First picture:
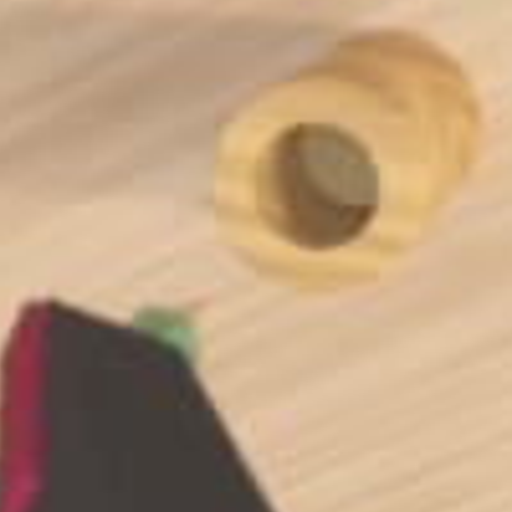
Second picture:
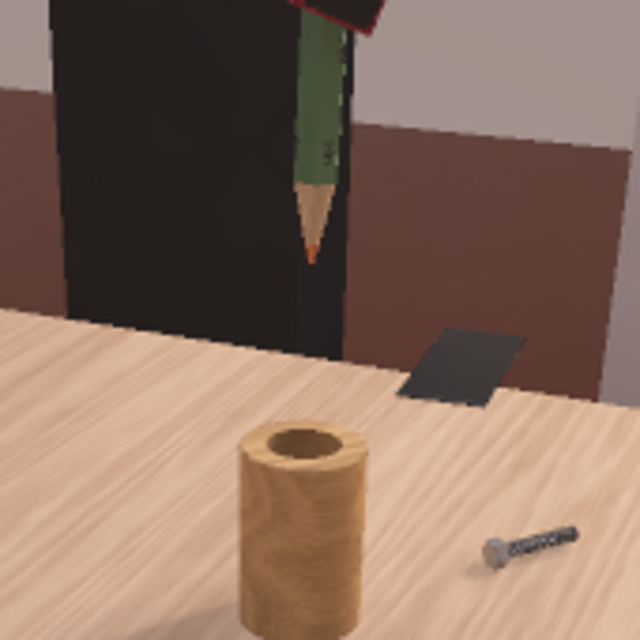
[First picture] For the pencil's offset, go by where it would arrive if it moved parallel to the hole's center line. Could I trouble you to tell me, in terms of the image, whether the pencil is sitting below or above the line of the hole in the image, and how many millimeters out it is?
Below, 4.5 mm
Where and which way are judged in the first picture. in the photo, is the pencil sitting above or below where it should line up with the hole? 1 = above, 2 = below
2
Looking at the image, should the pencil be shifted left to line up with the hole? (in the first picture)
No
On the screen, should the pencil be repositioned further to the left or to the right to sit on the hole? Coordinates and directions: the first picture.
It should be repositioned further to the right.
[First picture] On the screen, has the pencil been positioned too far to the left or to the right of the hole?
It has been positioned too far to the left.
